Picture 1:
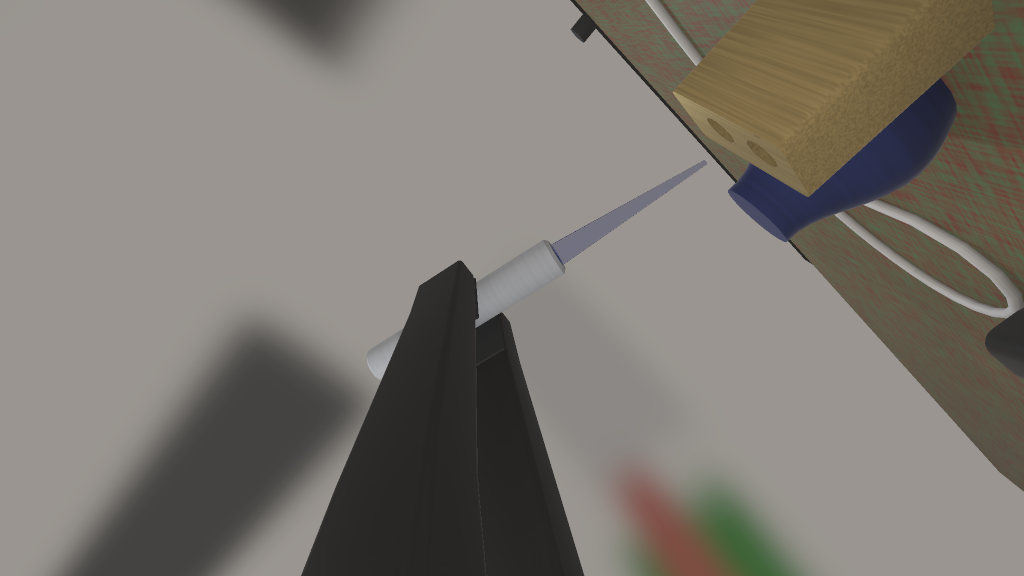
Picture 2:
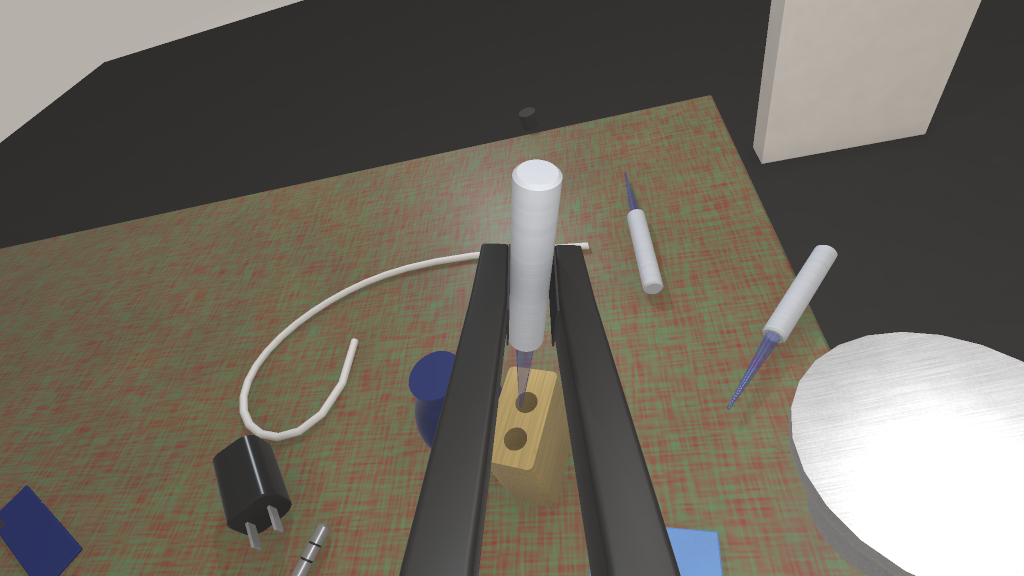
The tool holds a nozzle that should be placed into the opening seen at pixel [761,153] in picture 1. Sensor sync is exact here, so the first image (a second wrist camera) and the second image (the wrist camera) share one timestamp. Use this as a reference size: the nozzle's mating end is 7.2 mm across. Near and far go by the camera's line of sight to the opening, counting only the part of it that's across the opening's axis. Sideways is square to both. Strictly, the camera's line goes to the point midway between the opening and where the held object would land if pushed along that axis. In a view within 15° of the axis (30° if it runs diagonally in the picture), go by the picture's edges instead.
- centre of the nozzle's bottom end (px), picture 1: (705, 162)
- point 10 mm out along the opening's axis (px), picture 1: (732, 182)
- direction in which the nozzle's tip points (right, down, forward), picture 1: [0.84, -0.52, -0.18]
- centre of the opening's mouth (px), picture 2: (515, 438)
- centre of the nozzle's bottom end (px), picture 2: (520, 406)
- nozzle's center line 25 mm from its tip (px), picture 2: (523, 375)
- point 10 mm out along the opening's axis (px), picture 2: (509, 429)
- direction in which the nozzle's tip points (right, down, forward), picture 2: [-0.02, 0.66, 0.75]
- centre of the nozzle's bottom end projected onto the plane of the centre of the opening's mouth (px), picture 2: (526, 416)
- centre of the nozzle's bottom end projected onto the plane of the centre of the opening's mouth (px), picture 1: (732, 135)
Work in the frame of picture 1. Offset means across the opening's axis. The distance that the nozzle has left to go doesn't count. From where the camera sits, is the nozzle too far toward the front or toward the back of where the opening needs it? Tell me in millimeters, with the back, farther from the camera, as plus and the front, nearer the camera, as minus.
+5.8 mm
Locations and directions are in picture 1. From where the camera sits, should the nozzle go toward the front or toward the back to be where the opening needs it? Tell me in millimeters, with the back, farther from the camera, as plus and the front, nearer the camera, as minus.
-5.8 mm
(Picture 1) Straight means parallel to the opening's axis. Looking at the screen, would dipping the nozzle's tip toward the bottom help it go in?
No
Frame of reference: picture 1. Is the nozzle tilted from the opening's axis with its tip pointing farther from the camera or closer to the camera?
farther
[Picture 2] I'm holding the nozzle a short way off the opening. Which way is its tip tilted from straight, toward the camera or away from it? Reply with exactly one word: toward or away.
away
